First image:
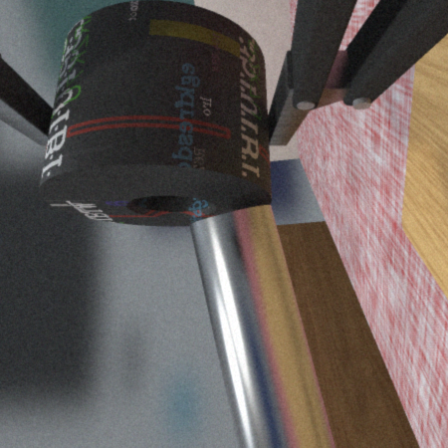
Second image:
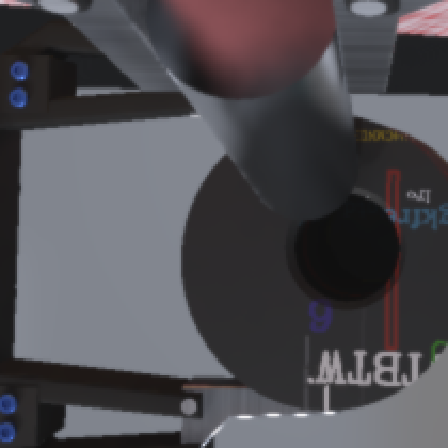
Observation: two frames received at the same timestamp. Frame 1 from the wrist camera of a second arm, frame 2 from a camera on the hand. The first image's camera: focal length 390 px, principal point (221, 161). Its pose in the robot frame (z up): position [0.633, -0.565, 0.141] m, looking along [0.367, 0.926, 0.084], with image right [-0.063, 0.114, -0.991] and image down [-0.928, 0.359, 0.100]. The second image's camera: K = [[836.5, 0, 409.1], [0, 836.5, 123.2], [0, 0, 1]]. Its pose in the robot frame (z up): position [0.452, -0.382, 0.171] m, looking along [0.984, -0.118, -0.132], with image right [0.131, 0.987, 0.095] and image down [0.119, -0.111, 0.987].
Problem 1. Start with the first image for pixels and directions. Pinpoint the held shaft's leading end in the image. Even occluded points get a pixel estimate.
(230, 215)

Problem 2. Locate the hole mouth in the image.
(171, 208)

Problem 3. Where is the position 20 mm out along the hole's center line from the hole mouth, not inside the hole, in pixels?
(168, 264)

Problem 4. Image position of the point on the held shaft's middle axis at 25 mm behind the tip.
(248, 291)

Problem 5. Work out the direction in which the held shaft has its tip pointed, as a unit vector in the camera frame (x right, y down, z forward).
[-0.23, -0.95, 0.21]

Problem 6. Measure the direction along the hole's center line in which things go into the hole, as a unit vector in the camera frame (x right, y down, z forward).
[0.00, -0.93, 0.36]

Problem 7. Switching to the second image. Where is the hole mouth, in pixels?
(345, 248)

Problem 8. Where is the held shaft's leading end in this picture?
(304, 166)

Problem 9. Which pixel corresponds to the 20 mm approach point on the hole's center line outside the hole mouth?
(328, 255)

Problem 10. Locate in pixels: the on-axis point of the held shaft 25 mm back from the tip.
(294, 141)

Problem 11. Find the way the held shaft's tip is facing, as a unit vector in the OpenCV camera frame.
[-0.03, 0.29, 0.96]

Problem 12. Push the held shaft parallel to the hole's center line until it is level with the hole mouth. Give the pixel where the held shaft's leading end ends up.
(309, 166)

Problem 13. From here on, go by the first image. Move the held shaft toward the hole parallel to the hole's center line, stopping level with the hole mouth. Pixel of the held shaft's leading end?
(230, 200)

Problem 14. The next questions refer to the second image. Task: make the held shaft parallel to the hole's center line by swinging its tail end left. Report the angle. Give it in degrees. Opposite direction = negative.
8

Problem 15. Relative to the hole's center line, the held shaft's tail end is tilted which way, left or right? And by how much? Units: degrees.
Right, 8 degrees

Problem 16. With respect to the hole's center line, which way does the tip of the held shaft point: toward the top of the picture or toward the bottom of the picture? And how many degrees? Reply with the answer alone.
Down, 13 degrees

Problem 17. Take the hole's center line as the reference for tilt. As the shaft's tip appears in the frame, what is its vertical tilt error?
Tip tilted down

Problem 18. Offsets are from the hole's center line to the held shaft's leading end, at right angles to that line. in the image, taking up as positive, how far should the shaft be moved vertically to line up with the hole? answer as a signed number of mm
-21 mm

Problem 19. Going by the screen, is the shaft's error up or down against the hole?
The error is up on the screen.

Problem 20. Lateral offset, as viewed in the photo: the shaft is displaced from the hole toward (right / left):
Left
